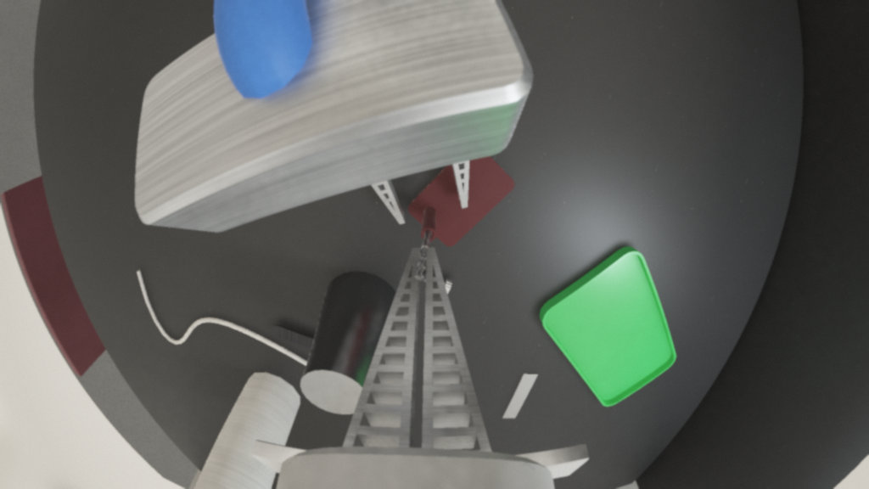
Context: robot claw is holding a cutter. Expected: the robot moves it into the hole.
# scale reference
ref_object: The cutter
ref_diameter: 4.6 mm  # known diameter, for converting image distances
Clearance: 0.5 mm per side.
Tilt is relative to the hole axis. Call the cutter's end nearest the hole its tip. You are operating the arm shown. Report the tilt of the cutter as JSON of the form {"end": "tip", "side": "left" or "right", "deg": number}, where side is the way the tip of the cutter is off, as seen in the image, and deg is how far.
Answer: {"end": "tip", "side": "right", "deg": 3}
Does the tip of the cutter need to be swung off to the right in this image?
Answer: No.
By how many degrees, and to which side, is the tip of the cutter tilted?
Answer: 3° to the right
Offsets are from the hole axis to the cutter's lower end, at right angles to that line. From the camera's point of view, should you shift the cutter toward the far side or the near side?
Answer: The far side
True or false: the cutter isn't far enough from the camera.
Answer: True
